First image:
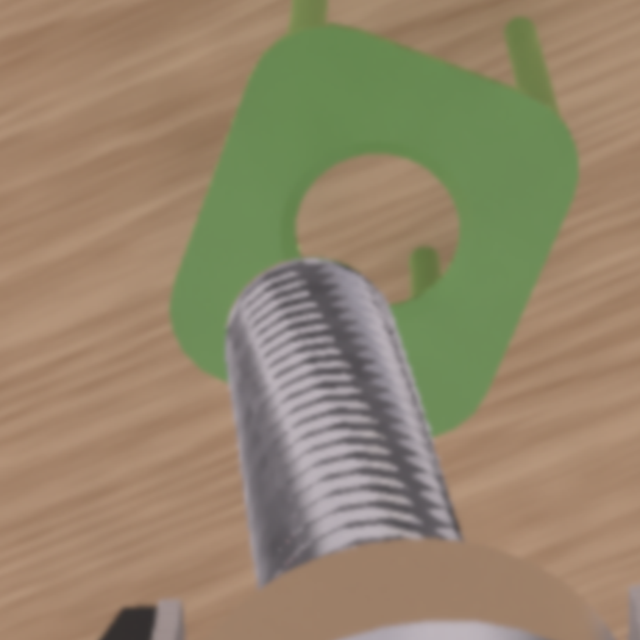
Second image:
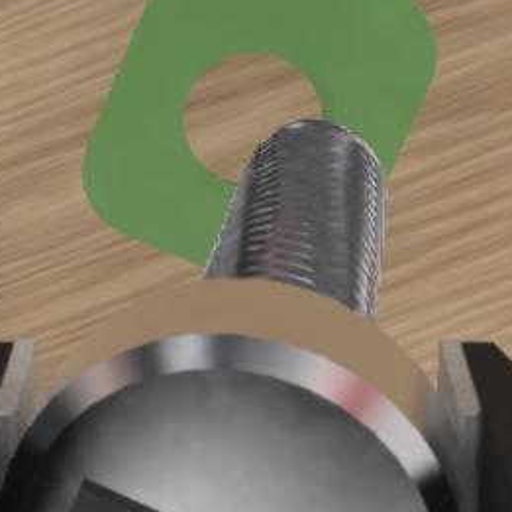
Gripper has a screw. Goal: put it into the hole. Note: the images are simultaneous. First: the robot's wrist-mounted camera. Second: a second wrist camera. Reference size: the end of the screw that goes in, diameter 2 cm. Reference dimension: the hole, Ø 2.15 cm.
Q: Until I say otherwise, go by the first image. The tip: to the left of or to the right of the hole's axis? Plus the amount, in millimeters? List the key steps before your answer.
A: Tip at [308, 332], hole at [377, 234]
Gap along the axis ≈ 31.5 mm
Pushed straight in, it lands at [315, 237]
Its miss has a component of 61.9 px to the left
Scale that way ≈ 7.67 px/mm
Offset = 61.9 / 7.67 = 8.1 mm
Final answer: 8.1 mm left
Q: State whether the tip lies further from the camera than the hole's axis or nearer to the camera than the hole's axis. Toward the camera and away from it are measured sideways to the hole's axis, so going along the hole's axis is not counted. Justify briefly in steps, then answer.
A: The first image: tip at [308, 332], hole at [377, 234]
The second image: tip at [315, 188], hole at [252, 122]
Let g be the gap along the axis, d the offset away from the first image's camera, and s the offset to the right in the first image
s ≈ -8.1 mm
In the first image it looks 11.3 mm out along the axis: 0.35 g + 0.94 d + 0.04 s = 11.3
In the second image it looks 9.0 mm out along the axis: 0.28 g - 0.95 d - 0.1 s = 9.0
Solving: g = 31.5 mm, d = 0.7 mm
Final answer: further
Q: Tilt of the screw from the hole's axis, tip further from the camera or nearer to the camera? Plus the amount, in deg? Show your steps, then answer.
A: If it were straight, the screw would be seen about 23° from end-on
It's seen about 24° from end-on
Its back end leans 24 - 23 = 1° further from the camera, so its tip points nearer to the camera
Final answer: 1° nearer
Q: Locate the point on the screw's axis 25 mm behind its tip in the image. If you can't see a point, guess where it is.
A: [330, 426]
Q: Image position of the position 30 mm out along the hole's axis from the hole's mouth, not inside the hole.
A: [378, 324]
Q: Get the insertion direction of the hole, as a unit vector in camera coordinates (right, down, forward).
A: [-0.03, -0.41, 0.91]
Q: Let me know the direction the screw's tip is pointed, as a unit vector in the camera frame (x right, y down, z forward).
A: [-0.15, -0.41, 0.90]
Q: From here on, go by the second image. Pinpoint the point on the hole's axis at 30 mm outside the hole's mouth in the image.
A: [254, 185]
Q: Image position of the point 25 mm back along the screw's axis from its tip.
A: [299, 252]
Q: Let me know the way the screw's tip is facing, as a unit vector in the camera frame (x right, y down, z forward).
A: [0.12, -0.19, 0.97]
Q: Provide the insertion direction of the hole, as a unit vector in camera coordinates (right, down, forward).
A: [0.00, -0.20, 0.98]
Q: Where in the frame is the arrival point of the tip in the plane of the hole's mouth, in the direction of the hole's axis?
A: [305, 121]
